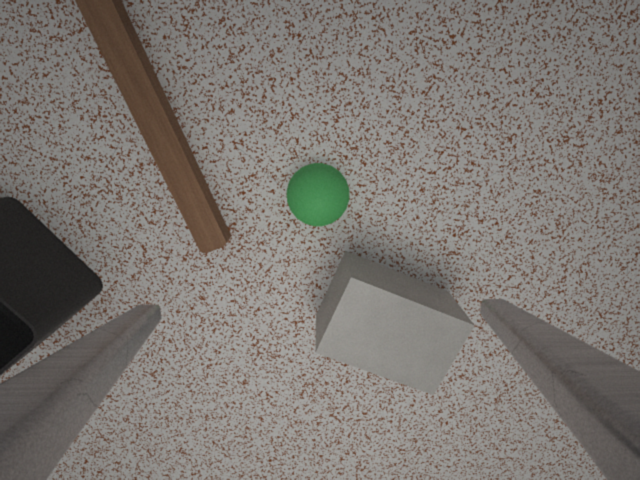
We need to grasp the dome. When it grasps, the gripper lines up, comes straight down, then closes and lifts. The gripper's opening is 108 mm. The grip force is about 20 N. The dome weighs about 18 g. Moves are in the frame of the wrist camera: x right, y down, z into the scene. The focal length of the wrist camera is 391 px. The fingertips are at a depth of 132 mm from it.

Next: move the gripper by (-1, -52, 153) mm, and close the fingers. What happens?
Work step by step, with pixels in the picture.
Open fingertips: (244, 202) and (392, 200)
Their height above the table: 15 mm
Way in: clear.
The fingers overlap it by 9 mm from their tips.
They meet a corner or a slope.
That's too steep for friction to hold.
Answer: It slips out of the fingers as they lift.

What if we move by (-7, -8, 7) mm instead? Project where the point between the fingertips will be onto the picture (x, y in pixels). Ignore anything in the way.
(300, 282)

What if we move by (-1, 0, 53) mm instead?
(317, 290)
